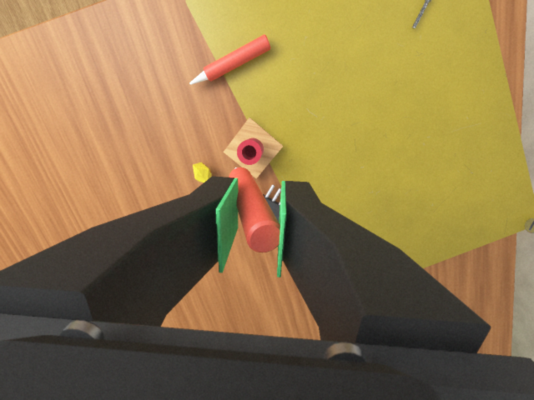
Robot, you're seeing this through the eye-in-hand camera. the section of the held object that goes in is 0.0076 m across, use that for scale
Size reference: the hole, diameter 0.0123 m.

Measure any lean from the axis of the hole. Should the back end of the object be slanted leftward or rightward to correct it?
It should be slanted leftward.
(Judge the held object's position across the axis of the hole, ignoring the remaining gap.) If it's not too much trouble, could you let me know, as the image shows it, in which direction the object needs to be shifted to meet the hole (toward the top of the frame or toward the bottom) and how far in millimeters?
Toward the top of the frame, 2.8 mm
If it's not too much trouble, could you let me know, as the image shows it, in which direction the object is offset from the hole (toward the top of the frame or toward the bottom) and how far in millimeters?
Toward the bottom of the frame, 2.8 mm
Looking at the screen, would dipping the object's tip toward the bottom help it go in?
Yes
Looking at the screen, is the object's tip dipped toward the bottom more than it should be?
No
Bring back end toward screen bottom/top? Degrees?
Toward screen top, 7°
